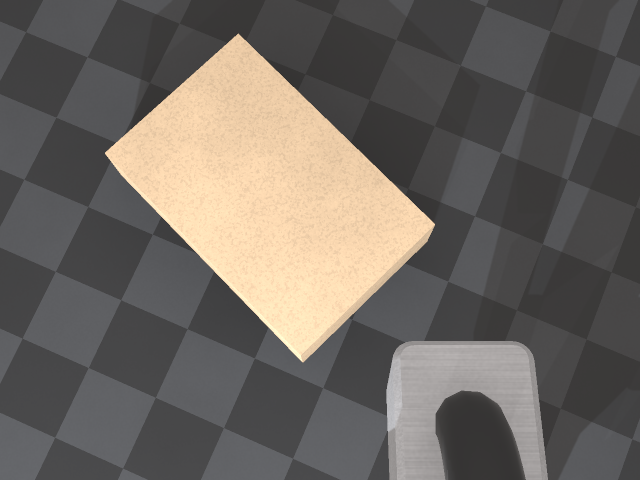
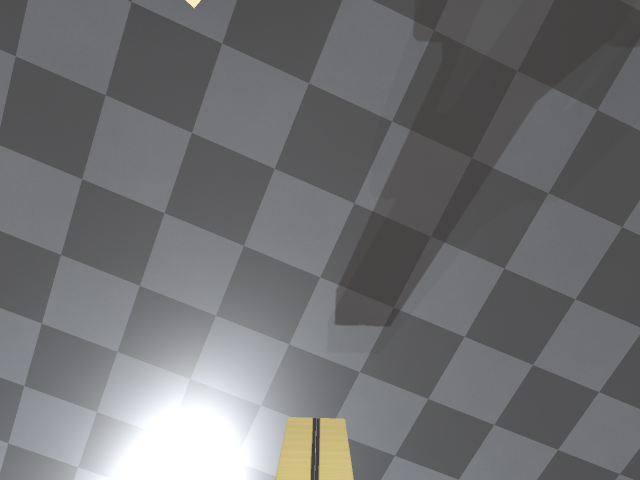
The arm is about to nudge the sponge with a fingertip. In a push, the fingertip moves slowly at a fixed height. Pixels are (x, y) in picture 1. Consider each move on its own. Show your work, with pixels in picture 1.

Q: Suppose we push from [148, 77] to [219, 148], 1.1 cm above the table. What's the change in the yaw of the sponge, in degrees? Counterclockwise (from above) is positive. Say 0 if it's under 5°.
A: Center of mass: [270, 198]
The line of the push goes through the center of mass.
That leaves almost no lever to turn it.
Answer: 0

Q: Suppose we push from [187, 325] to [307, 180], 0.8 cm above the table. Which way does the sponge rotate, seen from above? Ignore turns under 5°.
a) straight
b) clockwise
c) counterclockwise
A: Center of mass: [270, 198]
Looking along the push, its line passes 0.5 cm right of the center of mass.
Pushing on the right turns it counterclockwise.
Answer: c

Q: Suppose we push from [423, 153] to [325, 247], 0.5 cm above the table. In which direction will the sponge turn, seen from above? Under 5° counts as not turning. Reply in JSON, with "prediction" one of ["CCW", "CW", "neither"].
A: Center of mass: [270, 198]
Looking along the push, its line passes 2.5 cm left of the center of mass.
Pushing on the left turns it clockwise.
Answer: {"prediction": "CW"}

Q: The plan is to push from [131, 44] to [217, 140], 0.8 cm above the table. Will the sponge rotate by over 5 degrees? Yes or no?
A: Center of mass: [270, 198]
Looking along the push, its line passes 0.1 cm left of the center of mass.
That leaves almost no lever to turn it.
Answer: No

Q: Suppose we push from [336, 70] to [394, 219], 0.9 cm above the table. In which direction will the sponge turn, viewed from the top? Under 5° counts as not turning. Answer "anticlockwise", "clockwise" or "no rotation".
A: Center of mass: [270, 198]
Looking along the push, its line passes 4.0 cm left of the center of mass.
Pushing on the left turns it clockwise.
Answer: clockwise
